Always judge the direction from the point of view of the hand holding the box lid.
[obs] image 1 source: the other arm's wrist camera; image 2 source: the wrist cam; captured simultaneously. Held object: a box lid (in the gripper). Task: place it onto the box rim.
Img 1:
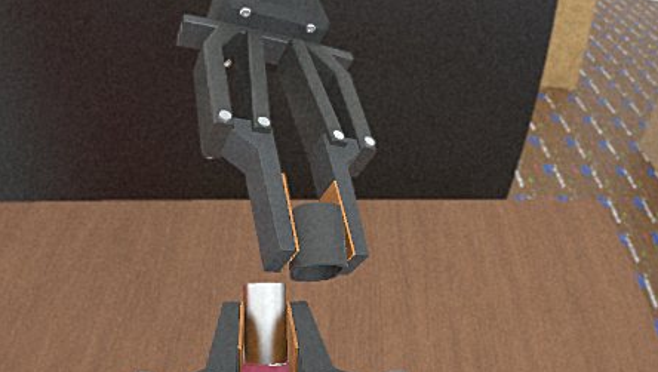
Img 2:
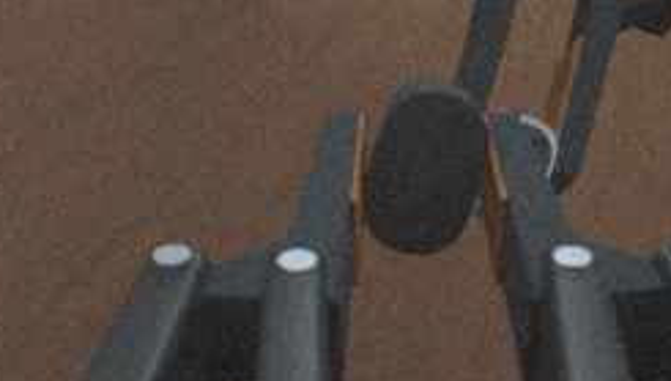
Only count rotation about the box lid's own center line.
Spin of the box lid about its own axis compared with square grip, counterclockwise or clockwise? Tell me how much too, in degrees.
Clockwise, 16 degrees

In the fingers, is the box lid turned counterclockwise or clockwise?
Clockwise

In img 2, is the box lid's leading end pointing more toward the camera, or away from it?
Away
